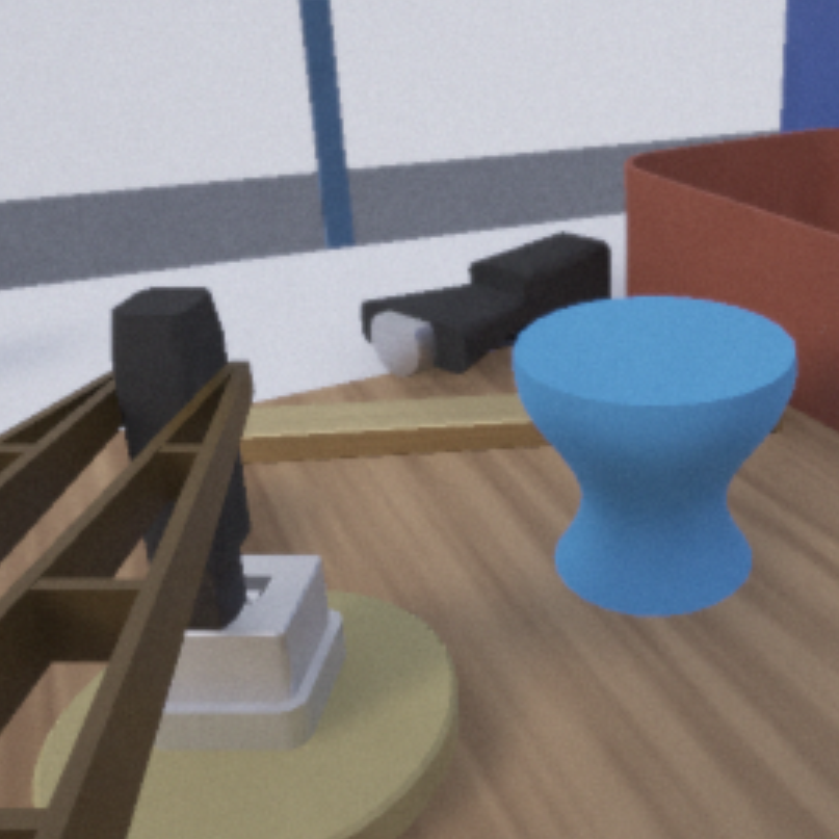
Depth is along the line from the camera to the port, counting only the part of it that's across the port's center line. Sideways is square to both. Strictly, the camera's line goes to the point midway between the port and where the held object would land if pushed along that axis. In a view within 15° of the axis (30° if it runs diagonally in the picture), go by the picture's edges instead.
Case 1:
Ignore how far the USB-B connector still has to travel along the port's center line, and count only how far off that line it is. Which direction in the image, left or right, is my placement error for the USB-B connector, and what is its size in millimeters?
Left, 4.1 mm

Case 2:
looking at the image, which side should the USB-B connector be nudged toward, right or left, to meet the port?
right

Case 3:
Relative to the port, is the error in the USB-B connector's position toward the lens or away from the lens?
Toward the lens

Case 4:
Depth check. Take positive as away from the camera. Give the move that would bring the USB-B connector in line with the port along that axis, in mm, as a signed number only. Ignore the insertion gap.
+8.7
